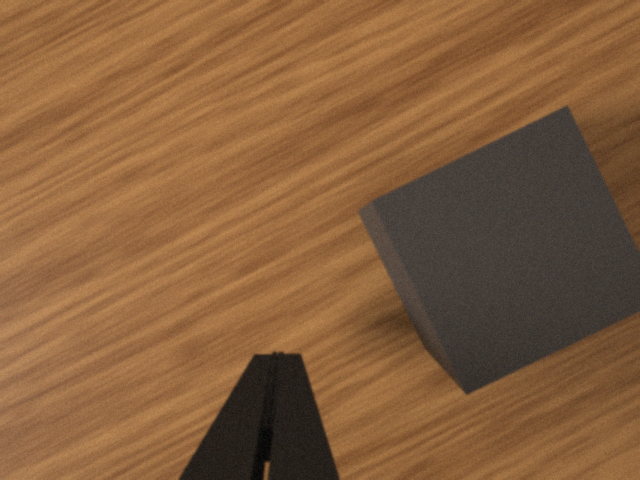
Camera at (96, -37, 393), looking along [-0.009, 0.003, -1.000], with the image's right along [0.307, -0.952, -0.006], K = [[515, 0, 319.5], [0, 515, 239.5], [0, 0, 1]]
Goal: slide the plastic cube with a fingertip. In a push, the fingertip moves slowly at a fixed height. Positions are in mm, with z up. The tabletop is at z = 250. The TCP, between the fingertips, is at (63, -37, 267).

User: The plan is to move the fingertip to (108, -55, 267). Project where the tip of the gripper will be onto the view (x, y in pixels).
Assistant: (407, 215)

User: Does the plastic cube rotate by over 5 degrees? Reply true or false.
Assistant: true

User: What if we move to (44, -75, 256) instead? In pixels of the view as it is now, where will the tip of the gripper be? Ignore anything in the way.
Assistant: (400, 465)

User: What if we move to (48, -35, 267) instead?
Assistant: (253, 422)

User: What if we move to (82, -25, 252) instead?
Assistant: (266, 272)
